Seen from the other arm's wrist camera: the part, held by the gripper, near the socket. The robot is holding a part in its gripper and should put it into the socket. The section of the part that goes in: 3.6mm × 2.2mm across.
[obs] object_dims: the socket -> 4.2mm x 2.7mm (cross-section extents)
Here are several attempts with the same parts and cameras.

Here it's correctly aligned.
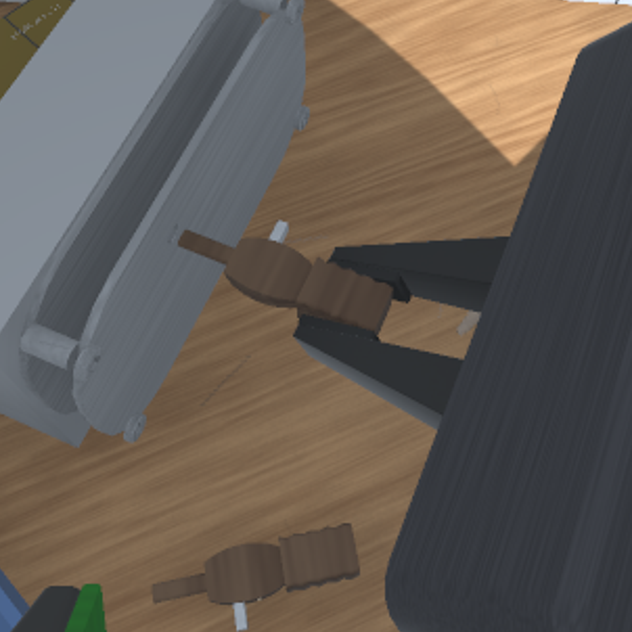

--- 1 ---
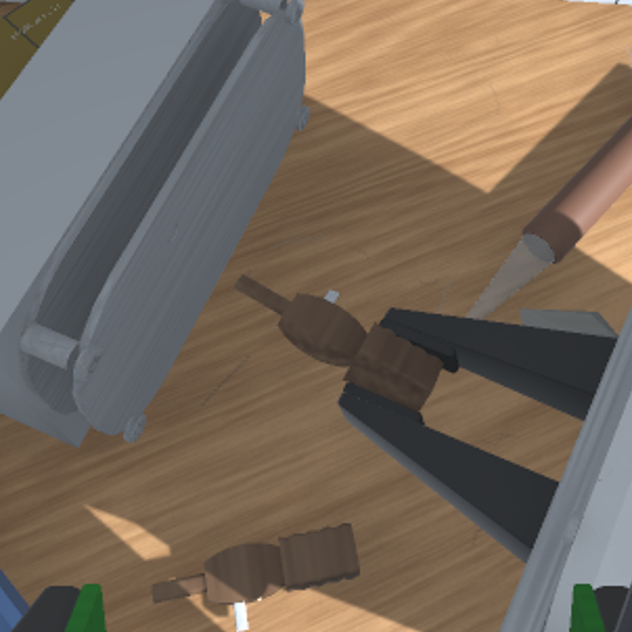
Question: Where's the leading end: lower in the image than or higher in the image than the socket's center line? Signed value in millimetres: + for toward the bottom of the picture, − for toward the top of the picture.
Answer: 3.6
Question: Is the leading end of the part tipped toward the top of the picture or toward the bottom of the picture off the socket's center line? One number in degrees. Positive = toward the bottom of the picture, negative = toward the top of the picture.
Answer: -8
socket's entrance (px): (173, 234)
